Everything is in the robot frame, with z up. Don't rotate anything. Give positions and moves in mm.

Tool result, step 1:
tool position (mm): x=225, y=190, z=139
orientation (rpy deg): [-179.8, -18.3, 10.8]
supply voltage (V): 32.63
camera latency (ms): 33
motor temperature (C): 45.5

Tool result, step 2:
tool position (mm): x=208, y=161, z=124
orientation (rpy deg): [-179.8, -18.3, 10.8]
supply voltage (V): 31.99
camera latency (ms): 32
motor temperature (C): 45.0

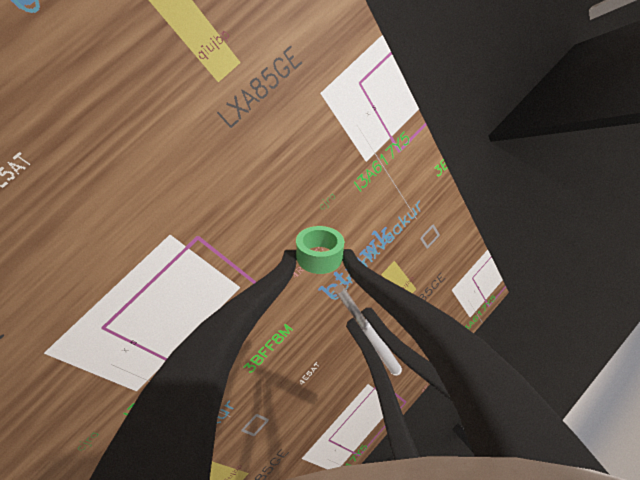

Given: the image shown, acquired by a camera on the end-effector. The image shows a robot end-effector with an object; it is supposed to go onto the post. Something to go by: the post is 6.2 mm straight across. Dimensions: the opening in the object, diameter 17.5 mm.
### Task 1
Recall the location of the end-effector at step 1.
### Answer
x=225, y=190, z=139
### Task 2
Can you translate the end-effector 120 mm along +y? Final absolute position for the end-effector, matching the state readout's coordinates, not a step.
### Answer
x=208, y=281, z=124
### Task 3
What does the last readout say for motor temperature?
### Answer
45.0 C
